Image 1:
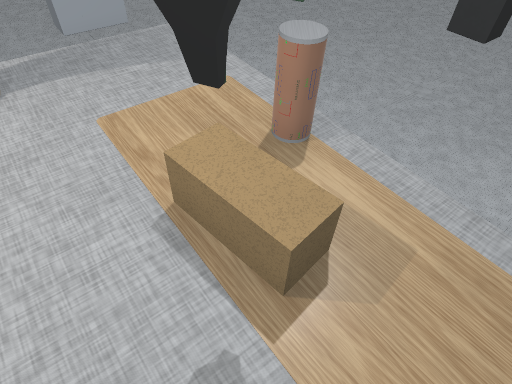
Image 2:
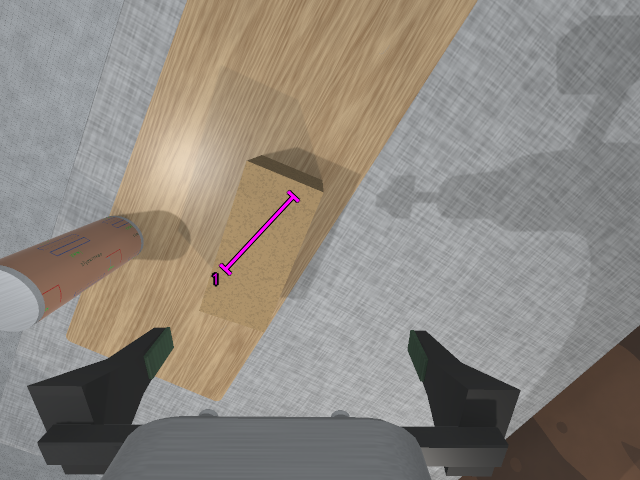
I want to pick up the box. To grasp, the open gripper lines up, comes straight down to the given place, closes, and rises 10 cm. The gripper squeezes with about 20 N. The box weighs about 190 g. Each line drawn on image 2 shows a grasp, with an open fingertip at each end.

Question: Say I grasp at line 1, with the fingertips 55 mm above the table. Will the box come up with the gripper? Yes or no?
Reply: No
